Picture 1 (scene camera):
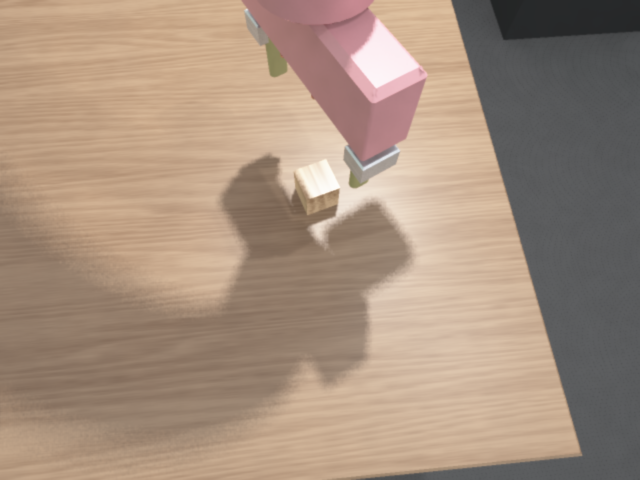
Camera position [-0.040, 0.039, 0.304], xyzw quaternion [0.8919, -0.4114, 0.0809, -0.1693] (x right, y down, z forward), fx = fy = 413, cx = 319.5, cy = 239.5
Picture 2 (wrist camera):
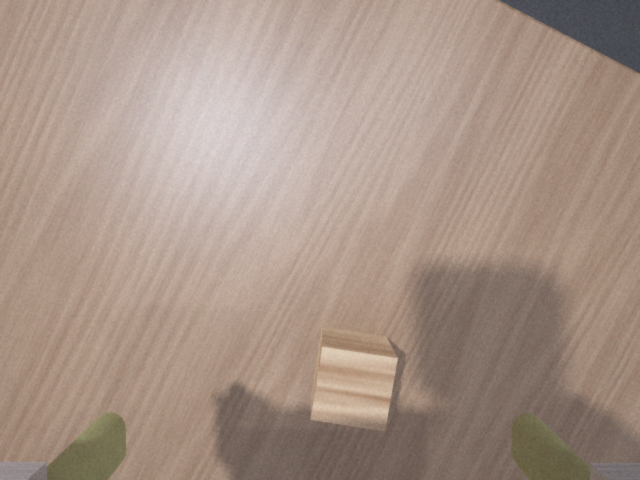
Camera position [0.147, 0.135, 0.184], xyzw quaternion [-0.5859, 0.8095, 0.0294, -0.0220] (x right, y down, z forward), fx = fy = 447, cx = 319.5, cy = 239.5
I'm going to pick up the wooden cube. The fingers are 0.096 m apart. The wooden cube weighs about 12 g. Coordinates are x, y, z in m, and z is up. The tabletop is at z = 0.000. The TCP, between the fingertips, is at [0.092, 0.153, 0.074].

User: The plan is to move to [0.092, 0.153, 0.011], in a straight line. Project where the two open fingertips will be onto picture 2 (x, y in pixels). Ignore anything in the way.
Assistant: [197, 353] and [440, 353]

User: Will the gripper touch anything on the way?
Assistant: No.
